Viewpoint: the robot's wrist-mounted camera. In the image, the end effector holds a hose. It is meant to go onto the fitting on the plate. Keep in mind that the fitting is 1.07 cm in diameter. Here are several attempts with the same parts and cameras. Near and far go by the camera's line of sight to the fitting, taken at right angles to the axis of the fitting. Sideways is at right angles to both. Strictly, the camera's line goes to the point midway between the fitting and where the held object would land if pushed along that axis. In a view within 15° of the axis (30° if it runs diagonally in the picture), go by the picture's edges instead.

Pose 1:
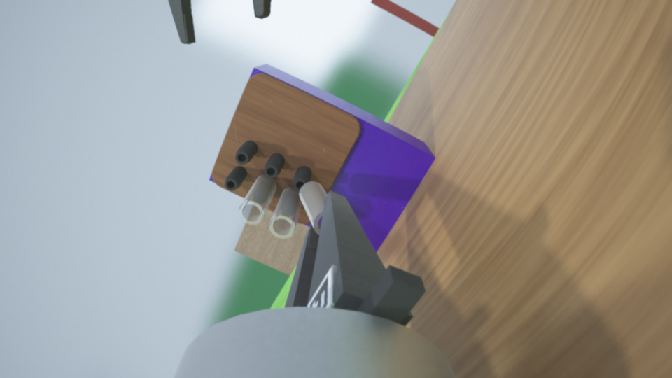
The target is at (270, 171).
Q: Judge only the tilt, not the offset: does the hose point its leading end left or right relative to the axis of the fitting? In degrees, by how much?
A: left, 14.7°
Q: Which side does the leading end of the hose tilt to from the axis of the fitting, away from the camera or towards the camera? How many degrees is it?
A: away, 7.4°
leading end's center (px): (311, 193)

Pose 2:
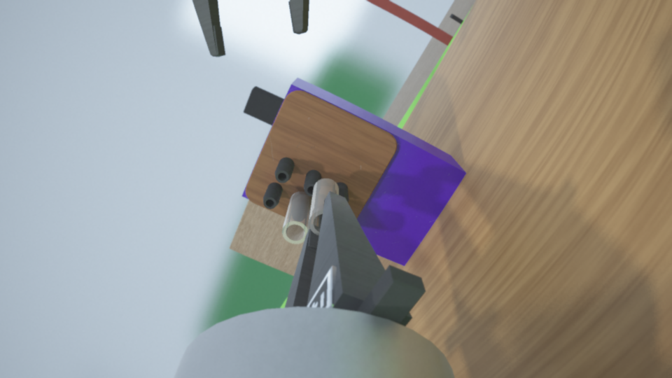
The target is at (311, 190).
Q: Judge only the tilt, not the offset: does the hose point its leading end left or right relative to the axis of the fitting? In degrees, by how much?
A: 0.0°
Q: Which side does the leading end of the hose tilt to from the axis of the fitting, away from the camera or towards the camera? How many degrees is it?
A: 0.0°
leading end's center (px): (326, 189)

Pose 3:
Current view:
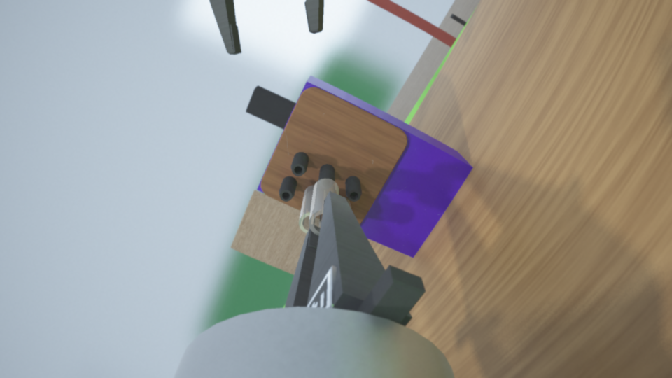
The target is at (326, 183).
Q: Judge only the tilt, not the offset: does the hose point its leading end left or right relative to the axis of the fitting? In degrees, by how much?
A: 0.0°
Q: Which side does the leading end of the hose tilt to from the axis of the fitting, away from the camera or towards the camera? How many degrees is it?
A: 0.0°
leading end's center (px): (326, 189)

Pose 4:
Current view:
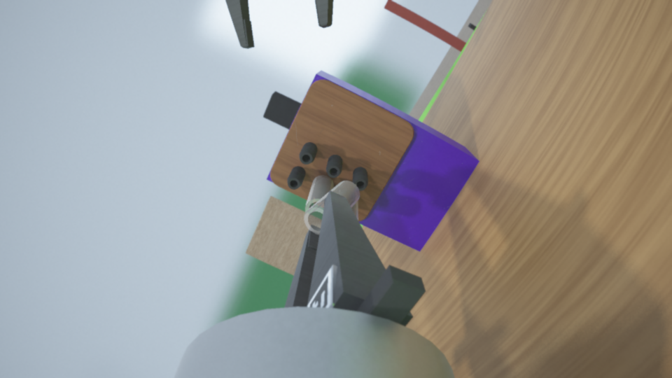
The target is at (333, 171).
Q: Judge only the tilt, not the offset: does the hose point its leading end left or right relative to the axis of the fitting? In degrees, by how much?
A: right, 19.9°
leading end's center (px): (347, 192)

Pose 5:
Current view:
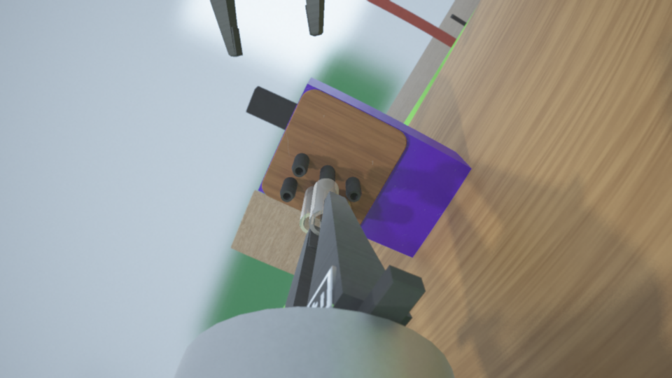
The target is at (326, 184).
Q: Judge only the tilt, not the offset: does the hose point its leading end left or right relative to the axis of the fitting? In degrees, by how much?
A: 0.0°
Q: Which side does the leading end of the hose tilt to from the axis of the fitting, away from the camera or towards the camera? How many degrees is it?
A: 0.0°
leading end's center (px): (326, 189)

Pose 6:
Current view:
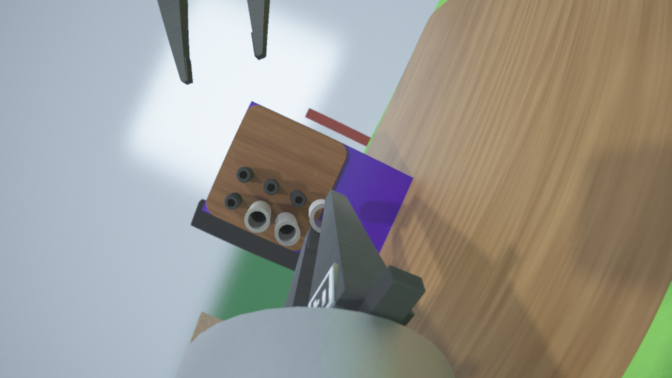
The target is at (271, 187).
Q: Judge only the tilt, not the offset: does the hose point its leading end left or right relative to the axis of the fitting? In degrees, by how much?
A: right, 4.5°
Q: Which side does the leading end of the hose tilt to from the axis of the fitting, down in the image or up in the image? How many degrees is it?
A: down, 2.4°
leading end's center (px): (321, 211)

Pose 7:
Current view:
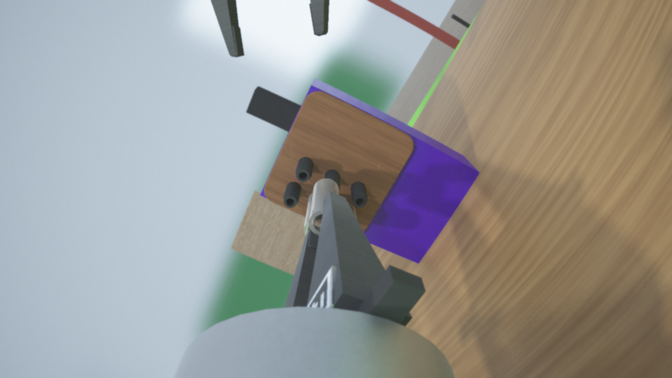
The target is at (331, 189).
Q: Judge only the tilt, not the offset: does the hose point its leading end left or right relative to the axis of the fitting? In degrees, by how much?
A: 0.0°
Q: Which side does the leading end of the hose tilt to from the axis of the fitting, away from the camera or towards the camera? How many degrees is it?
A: 0.0°
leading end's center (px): (326, 189)

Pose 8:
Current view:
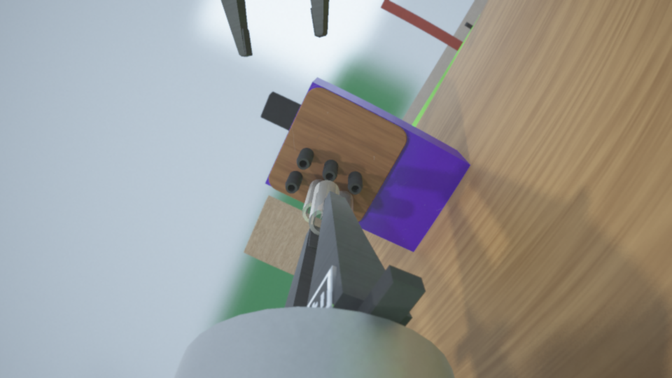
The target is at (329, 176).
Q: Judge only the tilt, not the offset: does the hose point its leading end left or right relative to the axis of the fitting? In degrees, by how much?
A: left, 1.4°
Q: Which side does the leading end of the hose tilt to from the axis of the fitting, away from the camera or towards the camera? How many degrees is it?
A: away, 1.3°
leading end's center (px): (326, 192)
